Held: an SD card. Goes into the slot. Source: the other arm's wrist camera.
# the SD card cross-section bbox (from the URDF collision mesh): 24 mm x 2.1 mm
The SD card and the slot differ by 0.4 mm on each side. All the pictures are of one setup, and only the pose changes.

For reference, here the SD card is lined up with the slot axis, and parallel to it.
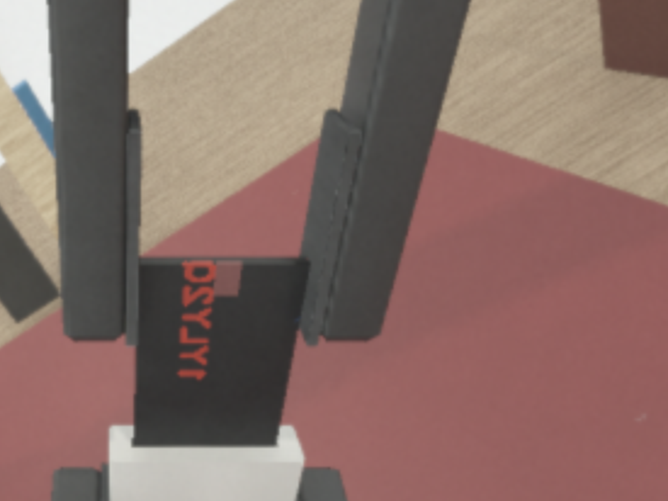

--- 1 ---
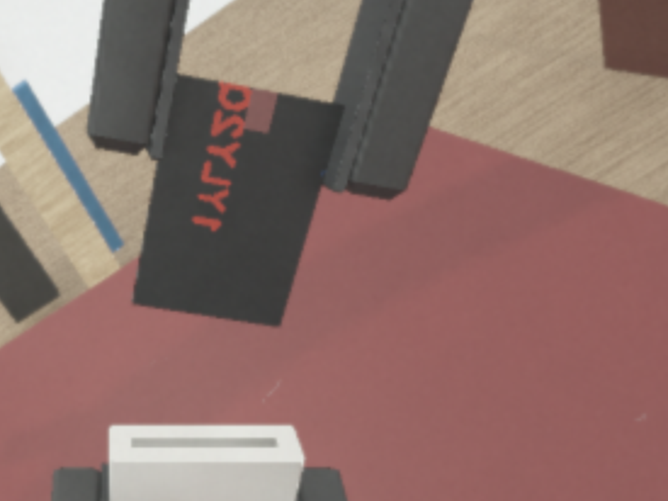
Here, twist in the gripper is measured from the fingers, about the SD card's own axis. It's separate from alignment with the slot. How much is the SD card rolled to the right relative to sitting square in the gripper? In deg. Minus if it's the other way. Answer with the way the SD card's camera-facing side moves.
0
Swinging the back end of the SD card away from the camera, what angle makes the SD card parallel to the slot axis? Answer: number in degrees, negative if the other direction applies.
-10
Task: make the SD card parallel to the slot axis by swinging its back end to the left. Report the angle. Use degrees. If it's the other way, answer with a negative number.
8
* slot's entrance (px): (204, 442)

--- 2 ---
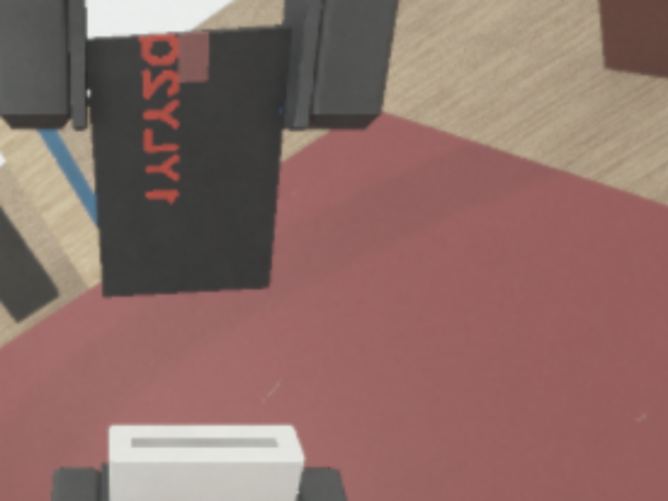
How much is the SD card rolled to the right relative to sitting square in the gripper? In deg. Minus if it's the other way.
0
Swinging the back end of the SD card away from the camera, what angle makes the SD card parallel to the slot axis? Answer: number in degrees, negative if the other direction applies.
-1
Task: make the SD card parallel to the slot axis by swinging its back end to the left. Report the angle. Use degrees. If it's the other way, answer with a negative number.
-3
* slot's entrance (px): (204, 442)

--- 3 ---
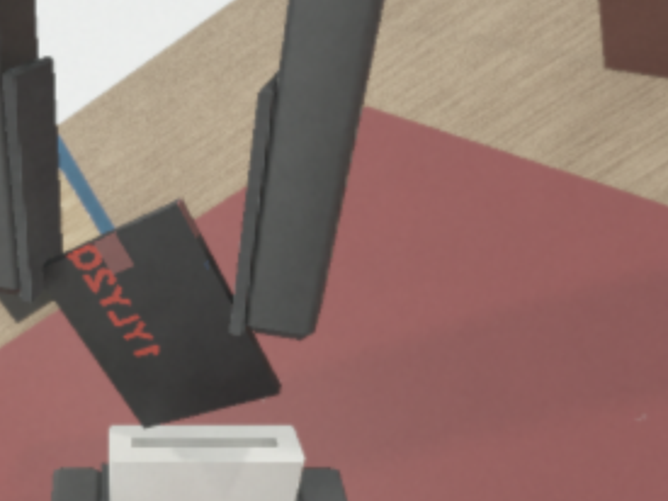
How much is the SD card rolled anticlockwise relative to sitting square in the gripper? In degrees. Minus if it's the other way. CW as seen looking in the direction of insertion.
3
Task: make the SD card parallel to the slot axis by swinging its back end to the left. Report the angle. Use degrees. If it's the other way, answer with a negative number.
-31
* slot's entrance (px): (204, 442)
